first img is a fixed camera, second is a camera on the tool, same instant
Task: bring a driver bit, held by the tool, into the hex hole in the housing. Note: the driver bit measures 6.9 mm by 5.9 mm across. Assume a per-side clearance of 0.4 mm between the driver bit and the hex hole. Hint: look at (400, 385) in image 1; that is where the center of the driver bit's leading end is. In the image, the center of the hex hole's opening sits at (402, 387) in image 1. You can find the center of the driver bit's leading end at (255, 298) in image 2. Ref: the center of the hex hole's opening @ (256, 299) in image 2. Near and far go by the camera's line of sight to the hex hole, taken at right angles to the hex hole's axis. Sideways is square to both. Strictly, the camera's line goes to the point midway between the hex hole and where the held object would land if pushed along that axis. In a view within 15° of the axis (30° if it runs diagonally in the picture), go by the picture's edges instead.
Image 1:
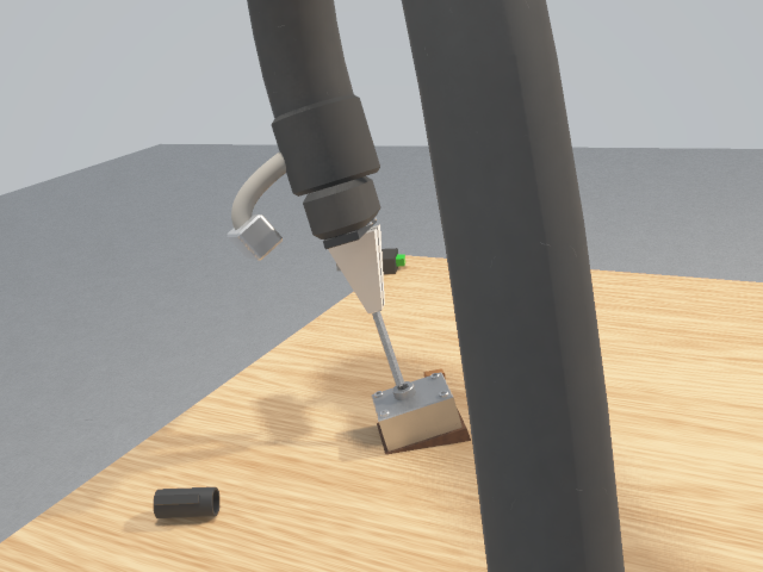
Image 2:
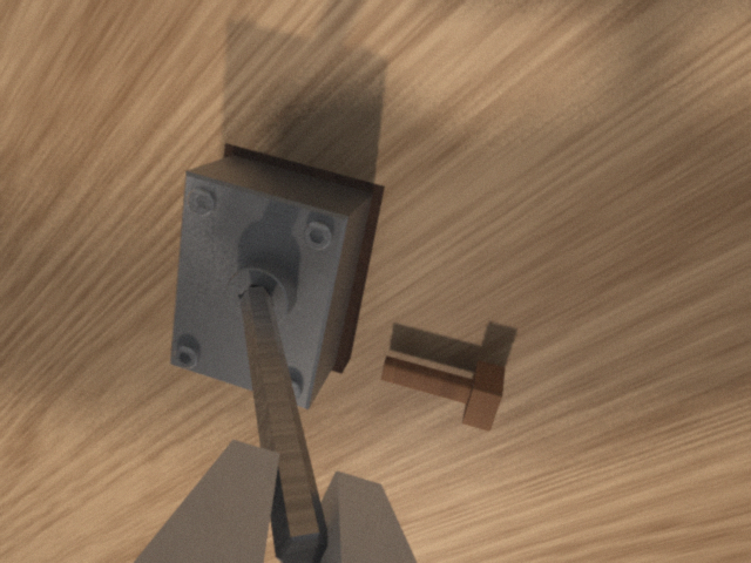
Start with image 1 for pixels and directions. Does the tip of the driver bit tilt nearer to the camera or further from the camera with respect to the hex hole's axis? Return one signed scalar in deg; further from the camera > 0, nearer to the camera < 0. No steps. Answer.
-29
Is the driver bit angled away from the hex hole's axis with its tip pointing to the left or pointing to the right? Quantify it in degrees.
right, 1°
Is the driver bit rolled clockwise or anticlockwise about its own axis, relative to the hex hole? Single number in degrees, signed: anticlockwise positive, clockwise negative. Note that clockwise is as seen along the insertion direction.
7
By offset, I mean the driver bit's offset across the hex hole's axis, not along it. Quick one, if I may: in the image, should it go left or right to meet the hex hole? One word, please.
right
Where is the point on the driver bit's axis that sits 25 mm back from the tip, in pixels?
(388, 351)
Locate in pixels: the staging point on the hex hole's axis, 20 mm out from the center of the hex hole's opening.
(395, 362)
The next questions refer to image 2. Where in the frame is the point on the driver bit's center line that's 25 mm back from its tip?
(267, 359)
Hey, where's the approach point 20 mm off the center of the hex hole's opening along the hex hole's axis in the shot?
(214, 338)
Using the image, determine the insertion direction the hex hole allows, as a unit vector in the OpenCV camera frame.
[0.22, -0.35, 0.91]
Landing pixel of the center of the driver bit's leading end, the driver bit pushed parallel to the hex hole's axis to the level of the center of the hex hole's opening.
(258, 295)
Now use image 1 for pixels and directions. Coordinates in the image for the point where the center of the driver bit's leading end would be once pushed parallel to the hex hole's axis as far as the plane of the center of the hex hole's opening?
(401, 387)
